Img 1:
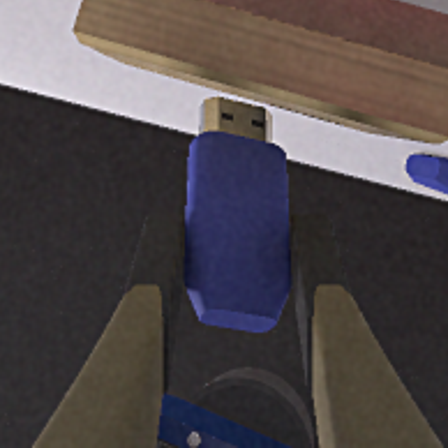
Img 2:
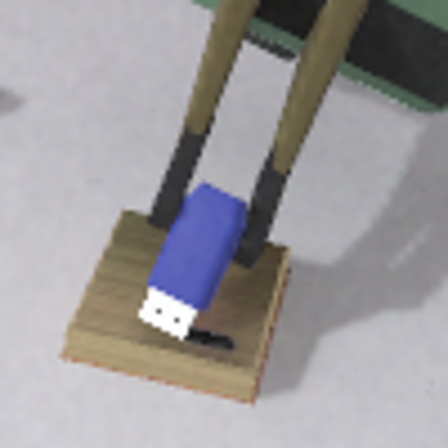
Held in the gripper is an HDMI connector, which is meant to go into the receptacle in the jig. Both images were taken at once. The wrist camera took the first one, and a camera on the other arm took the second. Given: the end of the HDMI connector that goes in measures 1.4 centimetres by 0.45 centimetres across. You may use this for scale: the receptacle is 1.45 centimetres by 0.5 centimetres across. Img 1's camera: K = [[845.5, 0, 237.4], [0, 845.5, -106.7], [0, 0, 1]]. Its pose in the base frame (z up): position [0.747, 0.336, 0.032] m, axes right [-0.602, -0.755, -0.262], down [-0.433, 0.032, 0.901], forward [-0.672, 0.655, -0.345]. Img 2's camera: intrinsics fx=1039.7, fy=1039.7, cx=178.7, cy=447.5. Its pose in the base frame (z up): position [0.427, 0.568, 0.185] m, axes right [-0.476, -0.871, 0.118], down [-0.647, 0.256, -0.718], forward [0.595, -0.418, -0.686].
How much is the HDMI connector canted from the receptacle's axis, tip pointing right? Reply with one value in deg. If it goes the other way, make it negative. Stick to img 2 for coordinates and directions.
-16
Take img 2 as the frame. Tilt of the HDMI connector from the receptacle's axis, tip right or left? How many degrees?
Left, 16 degrees
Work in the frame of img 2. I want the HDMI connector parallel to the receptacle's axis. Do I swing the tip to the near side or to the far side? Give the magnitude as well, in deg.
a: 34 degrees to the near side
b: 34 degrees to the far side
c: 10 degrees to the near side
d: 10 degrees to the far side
b
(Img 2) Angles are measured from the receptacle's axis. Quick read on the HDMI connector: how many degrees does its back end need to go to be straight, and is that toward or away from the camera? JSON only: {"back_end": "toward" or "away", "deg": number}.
{"back_end": "toward", "deg": 34}
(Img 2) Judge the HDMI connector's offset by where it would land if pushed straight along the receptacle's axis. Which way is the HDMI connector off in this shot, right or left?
It's off to the left.
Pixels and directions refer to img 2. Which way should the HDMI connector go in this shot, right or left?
It should go right.
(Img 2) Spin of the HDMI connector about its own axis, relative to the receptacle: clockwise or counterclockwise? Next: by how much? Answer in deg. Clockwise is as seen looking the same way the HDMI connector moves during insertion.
Hard to tell from this view: somewhere between 34 degrees clockwise and 3 degrees clockwise. I'd look again from closer, or from another side.
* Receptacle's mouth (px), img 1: (304, 114)
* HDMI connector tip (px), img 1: (237, 107)
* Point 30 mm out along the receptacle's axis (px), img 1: (263, 278)
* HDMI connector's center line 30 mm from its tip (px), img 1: (237, 260)
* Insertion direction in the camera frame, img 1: [0.27, -0.93, 0.24]
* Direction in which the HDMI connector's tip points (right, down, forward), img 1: [0.00, -0.66, 0.75]
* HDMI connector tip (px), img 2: (163, 328)
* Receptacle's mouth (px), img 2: (208, 339)
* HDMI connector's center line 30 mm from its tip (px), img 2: (208, 226)
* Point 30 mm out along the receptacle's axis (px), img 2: (222, 253)
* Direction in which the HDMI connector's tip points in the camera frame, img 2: [-0.41, 0.88, 0.26]
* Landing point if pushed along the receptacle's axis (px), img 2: (162, 334)
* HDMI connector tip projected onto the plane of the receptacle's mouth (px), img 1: (240, 96)
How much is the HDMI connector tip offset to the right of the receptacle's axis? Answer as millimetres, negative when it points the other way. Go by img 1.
-13
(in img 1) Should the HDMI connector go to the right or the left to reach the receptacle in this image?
The right
